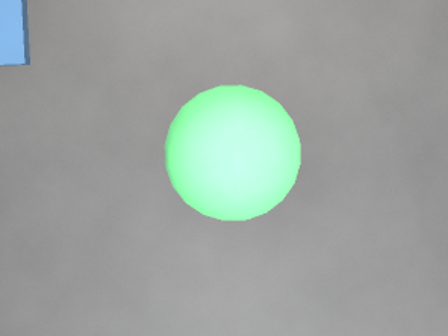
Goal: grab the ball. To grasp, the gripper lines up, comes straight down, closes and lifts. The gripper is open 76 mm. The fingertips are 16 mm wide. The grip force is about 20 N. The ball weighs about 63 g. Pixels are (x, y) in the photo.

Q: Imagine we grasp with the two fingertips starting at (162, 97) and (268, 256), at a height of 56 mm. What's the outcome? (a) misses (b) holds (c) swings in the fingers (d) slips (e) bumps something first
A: d
